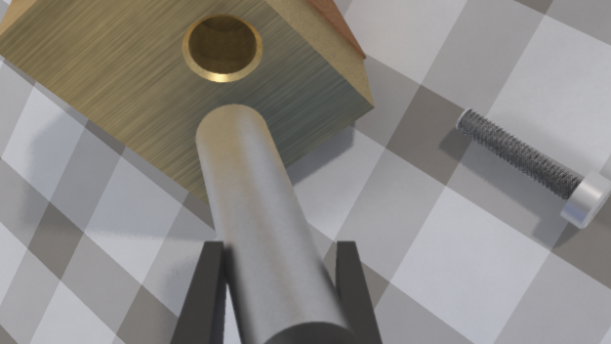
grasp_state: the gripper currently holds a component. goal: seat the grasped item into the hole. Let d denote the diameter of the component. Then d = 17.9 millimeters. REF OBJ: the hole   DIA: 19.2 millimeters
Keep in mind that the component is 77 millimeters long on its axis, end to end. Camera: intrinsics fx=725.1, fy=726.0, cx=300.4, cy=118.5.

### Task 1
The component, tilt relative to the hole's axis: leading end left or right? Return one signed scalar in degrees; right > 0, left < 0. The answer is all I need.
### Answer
-9

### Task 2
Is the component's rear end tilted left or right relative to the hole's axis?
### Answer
Right

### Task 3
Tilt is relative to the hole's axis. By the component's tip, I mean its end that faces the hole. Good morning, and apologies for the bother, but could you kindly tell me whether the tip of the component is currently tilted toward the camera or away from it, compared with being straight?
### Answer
Away

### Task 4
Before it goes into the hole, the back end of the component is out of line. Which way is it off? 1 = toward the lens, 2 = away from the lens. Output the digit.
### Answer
1

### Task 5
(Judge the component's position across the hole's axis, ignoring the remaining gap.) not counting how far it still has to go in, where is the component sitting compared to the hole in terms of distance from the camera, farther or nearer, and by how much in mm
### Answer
farther, 4.3 mm

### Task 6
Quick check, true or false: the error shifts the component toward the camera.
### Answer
False

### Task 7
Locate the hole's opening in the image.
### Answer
[222, 49]

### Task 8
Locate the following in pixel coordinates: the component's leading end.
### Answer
[232, 137]

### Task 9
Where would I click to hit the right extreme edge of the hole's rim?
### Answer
[257, 50]

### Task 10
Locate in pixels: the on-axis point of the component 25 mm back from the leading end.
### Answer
[249, 190]

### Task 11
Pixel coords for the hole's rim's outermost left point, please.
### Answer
[187, 48]

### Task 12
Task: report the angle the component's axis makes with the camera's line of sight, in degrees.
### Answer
29

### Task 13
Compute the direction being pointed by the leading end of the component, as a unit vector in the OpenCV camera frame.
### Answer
[-0.23, -0.44, 0.87]

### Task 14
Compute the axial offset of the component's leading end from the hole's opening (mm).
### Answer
33.3

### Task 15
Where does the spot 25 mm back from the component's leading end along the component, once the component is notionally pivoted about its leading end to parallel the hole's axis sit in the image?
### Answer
[231, 209]

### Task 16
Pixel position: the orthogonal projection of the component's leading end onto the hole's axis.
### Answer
[220, 123]

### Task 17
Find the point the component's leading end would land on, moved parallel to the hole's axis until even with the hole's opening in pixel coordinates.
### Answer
[233, 62]
